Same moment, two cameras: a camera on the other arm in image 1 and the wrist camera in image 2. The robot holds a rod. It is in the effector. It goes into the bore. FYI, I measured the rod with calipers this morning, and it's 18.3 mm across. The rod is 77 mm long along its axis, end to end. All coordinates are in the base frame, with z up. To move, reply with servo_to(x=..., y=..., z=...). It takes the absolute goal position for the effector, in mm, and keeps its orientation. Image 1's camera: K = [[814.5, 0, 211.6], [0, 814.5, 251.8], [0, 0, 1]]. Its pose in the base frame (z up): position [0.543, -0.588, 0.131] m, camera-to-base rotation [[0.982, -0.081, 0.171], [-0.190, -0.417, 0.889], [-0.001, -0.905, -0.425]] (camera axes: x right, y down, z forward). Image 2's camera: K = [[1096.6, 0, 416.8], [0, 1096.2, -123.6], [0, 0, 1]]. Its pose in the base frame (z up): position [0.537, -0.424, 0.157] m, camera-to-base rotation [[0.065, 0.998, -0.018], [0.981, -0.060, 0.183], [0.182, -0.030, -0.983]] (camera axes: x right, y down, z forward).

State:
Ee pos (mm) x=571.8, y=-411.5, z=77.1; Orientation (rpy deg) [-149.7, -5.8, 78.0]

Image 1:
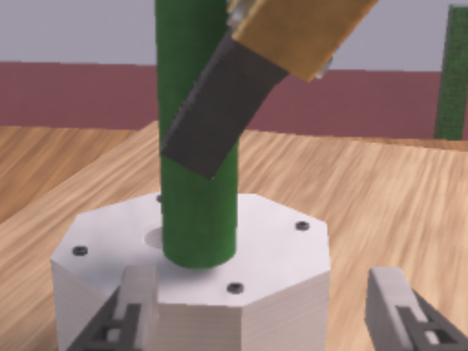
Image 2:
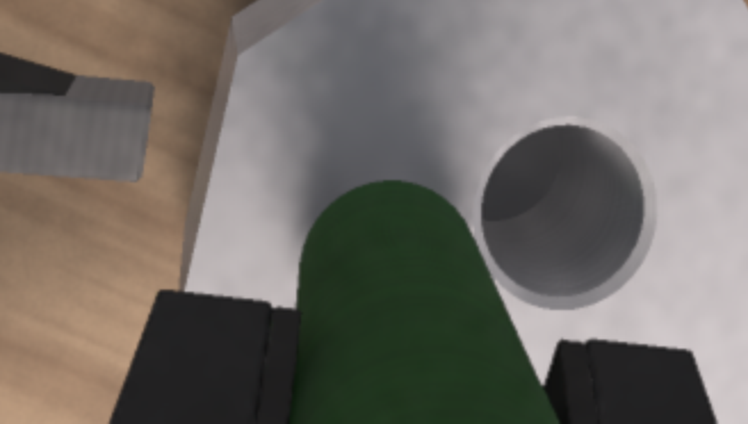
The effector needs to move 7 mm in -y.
servo_to(x=571.8, y=-418.5, z=77.1)

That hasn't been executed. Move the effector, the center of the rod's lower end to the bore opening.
servo_to(x=569.7, y=-391.1, z=73.2)
